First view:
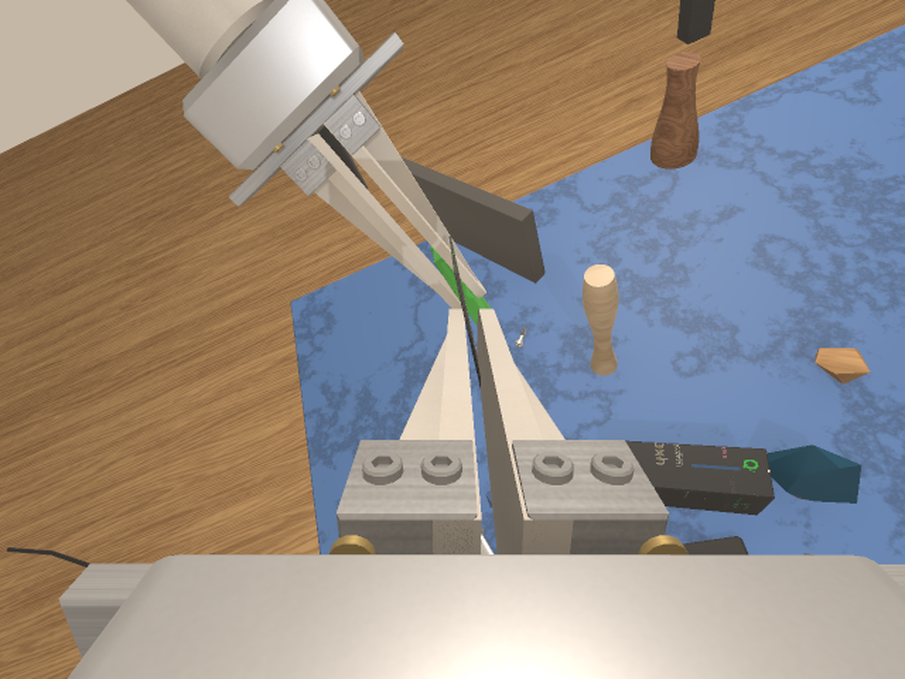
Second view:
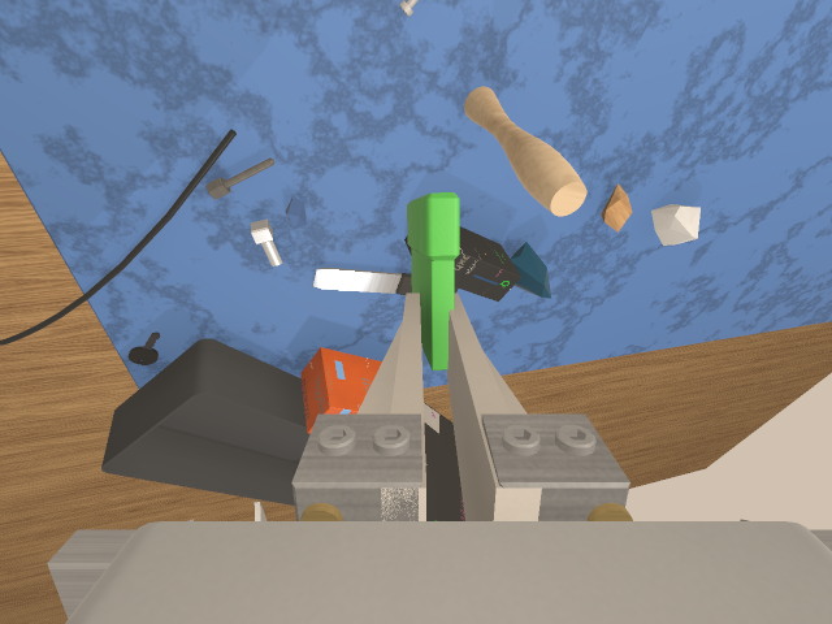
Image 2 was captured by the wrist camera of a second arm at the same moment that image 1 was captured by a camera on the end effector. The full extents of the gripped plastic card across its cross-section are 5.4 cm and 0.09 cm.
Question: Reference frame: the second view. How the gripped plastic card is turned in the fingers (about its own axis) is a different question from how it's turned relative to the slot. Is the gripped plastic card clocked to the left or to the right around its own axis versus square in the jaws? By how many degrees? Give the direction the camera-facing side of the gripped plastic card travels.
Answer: 12.7 deg left
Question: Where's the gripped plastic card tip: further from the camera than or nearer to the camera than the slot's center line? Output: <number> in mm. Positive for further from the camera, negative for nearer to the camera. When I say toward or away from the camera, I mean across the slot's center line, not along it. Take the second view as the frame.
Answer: -14.0
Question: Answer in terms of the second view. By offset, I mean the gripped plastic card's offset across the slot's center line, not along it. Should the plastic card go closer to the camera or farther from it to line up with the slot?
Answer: Farther
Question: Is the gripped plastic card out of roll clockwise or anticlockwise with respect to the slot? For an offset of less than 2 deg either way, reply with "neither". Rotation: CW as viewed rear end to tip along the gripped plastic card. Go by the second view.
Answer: clockwise
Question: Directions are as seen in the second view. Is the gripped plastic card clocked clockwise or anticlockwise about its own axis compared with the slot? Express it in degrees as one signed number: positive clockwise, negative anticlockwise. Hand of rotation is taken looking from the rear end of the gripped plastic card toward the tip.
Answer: 20.6
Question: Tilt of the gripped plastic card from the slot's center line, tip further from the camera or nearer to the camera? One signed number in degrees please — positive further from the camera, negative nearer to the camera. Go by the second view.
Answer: 2.0
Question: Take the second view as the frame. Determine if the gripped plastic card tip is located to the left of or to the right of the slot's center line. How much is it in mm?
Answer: 4.3 mm right
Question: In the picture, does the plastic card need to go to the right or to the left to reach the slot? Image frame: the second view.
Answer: It needs to go to the left.
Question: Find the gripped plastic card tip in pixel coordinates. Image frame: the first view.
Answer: (462, 292)
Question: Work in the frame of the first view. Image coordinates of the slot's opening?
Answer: (471, 305)
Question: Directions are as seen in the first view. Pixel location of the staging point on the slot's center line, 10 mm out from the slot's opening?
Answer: (472, 310)
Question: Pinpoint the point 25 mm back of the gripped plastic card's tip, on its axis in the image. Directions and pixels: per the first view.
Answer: (465, 306)
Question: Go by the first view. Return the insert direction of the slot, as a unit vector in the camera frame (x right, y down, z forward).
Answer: [-0.05, -0.35, 0.94]
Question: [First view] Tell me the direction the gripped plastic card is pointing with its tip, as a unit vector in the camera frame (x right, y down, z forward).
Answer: [-0.02, -0.33, 0.95]
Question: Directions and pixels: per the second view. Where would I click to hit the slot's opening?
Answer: (429, 344)
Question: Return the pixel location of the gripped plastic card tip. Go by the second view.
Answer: (441, 415)
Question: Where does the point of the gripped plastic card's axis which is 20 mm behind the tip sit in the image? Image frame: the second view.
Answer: (441, 464)
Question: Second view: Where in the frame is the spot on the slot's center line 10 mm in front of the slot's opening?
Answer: (429, 368)
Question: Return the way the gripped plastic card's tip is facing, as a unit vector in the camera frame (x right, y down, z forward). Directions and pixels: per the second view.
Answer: [-0.01, -0.98, -0.18]
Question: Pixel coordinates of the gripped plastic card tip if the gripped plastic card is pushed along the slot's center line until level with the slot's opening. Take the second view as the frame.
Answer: (441, 355)
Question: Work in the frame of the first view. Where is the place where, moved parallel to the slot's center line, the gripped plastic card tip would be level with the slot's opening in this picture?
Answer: (459, 281)
